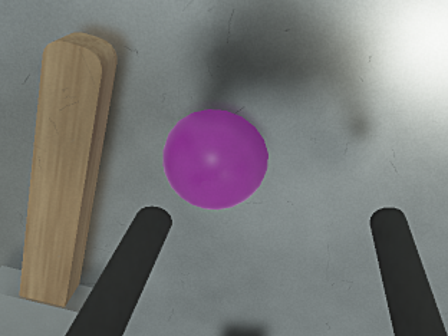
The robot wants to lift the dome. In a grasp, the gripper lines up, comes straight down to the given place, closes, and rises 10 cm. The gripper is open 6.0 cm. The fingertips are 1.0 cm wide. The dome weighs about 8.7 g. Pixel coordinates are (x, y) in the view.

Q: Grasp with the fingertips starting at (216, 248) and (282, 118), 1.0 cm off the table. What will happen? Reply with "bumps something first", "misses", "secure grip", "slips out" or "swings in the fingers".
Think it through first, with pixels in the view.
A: Way in: clear.
The fingers overlap it by 0.6 cm from their tips.
They meet a corner or a slope.
That's too steep for friction to hold.
Answer: slips out
